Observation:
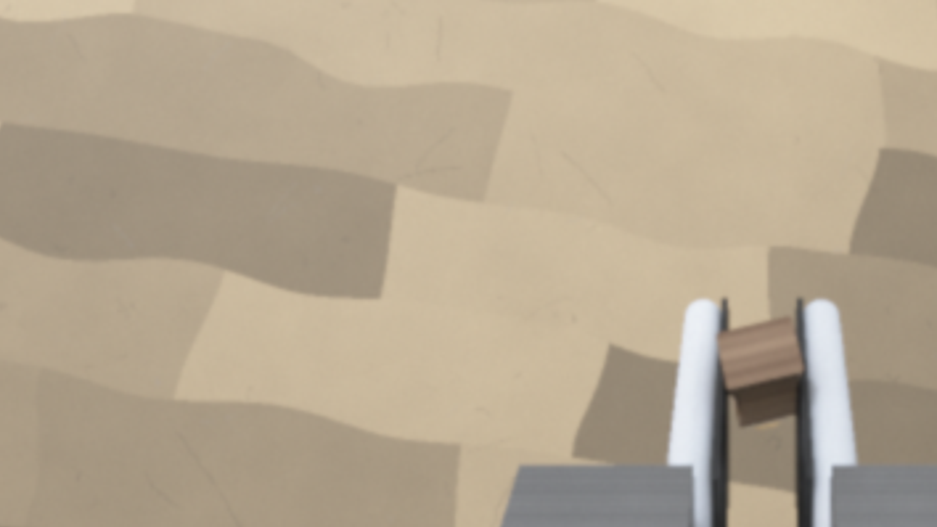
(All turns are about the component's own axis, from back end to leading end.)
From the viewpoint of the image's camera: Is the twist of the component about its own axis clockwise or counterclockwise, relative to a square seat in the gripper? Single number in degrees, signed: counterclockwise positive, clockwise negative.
13

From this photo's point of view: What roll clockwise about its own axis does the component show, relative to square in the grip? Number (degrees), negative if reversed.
-13
